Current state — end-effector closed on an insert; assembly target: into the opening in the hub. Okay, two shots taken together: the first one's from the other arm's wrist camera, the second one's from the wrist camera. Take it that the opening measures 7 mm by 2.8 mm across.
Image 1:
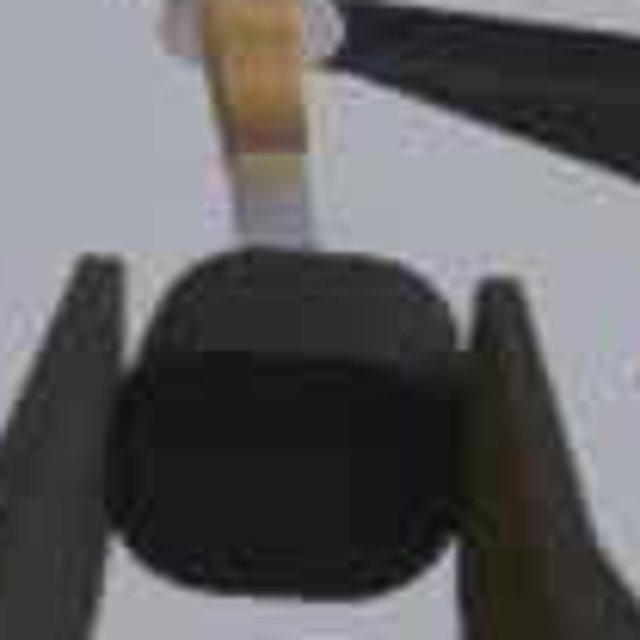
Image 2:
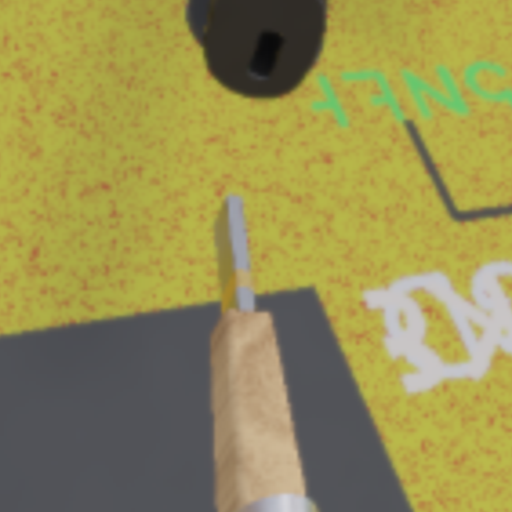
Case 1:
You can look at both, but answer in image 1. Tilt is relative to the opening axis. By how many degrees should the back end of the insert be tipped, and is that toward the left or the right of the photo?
10°, toward the right.

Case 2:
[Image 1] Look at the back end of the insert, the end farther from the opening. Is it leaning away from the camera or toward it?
Toward it

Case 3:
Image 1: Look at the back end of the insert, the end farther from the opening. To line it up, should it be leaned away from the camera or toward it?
Away

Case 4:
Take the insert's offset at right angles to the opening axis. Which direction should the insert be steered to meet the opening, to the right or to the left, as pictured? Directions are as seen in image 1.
It should be steered to the right.

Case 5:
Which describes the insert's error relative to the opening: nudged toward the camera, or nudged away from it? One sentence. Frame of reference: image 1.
It's nudged away from the camera.
